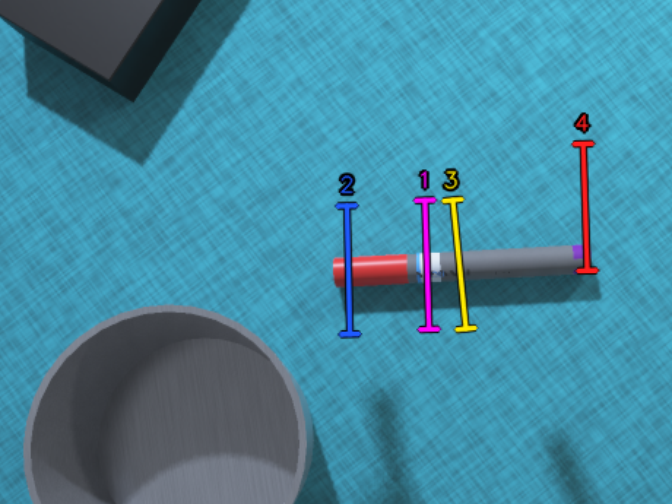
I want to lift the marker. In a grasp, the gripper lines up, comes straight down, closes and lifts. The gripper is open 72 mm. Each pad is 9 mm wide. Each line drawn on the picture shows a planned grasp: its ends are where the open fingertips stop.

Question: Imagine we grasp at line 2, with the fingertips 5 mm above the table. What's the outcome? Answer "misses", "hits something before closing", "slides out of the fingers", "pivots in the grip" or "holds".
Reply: holds
